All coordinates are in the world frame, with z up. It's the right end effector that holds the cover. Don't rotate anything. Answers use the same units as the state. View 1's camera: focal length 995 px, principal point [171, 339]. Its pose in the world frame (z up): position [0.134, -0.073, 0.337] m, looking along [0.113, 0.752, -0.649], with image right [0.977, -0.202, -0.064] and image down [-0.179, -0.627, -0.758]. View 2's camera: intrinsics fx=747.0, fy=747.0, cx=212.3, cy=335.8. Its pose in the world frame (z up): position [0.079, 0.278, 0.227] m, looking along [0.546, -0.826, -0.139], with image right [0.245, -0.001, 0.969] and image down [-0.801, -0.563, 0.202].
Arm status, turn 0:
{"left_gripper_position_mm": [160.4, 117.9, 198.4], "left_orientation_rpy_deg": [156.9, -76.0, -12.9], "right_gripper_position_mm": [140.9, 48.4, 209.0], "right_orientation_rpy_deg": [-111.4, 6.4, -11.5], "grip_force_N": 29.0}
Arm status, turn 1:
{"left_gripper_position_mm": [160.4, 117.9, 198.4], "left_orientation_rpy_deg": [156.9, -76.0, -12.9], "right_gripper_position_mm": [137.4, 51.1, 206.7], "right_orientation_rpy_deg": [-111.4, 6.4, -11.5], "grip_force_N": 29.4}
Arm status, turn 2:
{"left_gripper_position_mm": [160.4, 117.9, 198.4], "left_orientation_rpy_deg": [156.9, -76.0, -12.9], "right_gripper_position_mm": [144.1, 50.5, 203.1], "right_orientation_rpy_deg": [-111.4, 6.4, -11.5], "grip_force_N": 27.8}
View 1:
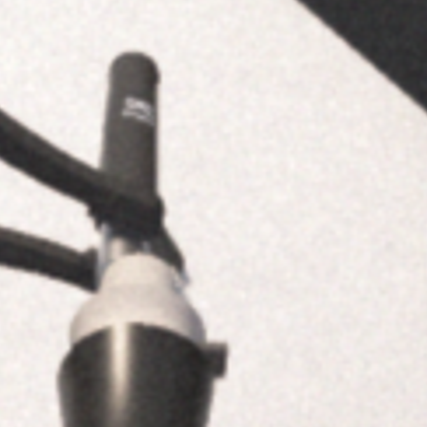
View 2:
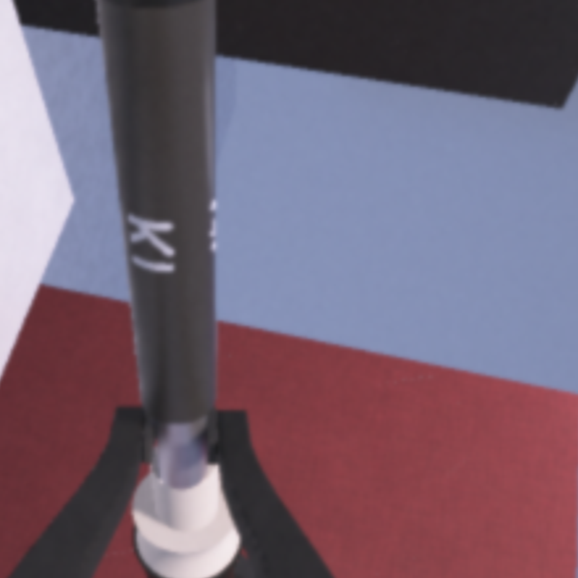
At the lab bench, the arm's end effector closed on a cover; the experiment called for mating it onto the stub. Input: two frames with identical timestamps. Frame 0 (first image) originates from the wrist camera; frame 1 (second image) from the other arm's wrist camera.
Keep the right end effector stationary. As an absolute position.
[144.1, 50.5, 203.1]
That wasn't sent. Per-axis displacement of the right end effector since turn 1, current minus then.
[6.7, -0.6, -3.6]
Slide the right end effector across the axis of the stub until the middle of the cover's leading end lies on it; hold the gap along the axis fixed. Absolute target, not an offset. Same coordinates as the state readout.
[140.2, 51.3, 203.9]
